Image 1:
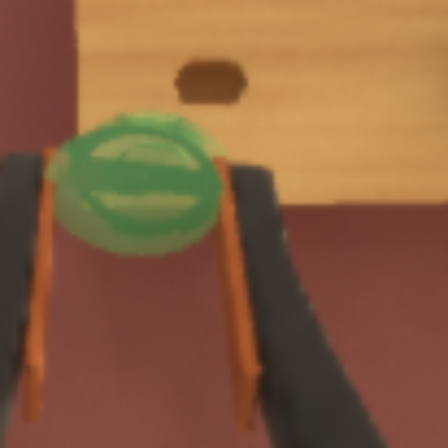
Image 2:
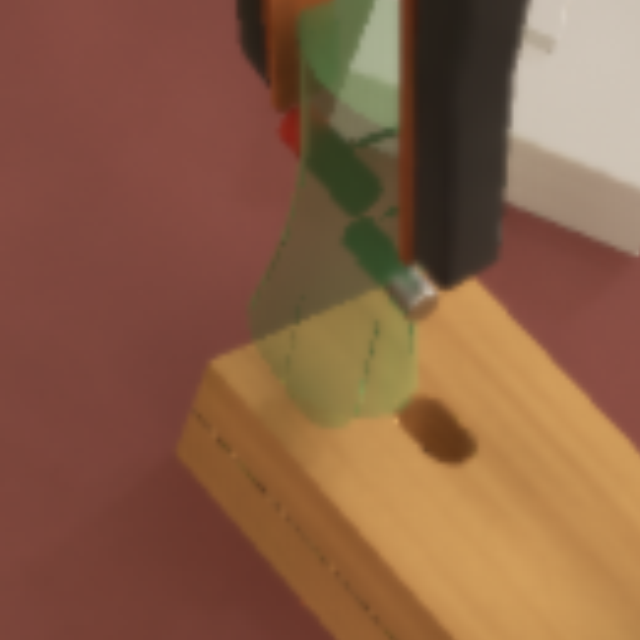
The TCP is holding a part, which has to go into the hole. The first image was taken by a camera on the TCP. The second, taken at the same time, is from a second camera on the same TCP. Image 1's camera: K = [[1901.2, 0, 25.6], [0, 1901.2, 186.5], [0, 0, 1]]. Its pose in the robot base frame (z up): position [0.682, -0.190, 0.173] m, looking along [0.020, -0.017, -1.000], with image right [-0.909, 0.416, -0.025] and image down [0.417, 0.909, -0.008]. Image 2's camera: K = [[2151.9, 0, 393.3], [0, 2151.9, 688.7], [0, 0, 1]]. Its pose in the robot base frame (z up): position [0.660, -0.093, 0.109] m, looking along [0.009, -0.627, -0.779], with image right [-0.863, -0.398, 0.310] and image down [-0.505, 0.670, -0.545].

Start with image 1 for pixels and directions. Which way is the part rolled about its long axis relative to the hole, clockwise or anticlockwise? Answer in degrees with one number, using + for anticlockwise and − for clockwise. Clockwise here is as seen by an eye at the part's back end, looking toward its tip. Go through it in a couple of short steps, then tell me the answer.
Across its tip, its midline runs from (123, 160) to (189, 167)
Matched to the hole, that would run from (123, 164) to (189, 163)
So it's rolled about 7° clockwise
Answer: -7
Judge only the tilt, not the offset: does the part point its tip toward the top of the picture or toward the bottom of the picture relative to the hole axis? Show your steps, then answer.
Tip at (156, 163)
20 mm back along its center line: (140, 182)
If it were straight, that would be at (168, 158)
The difference has a component of 24.3 px toward the bottom of the picture
At about 13.27 px/mm, that's 24.3 / 13.27 = 1.8 mm
Its back end leans asin(1.8 / 20) = 5° that way, so its tip points toward the top of the picture
Answer: Up
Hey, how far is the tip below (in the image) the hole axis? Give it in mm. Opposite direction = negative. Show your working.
Tip at (156, 163), hole at (209, 83)
Gap along the axis ≈ 1.4 mm
Pushed straight in, it lands at (155, 164)
Its miss has a component of 80.9 px toward the bottom of the picture
Scale that way ≈ 11.55 px/mm
Offset = 80.9 / 11.55 = 7.0 mm
Answer: +7.0
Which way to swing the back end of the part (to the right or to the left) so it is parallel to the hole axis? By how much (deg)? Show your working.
Tip at (156, 163)
20 mm back along its center line: (140, 182)
If it were straight, that would be at (168, 158)
The difference has a component of 27.6 px to the left
At about 13.29 px/mm, that's 27.6 / 13.29 = 2.1 mm
Its back end leans asin(2.1 / 20) = 6° that way, so its tip points to the right
Answer: Right, 6°
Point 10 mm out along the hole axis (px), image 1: (218, 75)
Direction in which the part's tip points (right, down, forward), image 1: [0.13, -0.08, 0.99]
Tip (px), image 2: (320, 398)
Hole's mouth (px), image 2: (436, 428)
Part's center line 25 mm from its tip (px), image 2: (389, 85)
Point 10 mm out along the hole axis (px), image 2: (488, 325)
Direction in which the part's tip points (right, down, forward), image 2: [-0.18, 0.58, 0.80]
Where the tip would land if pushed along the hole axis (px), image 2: (314, 413)
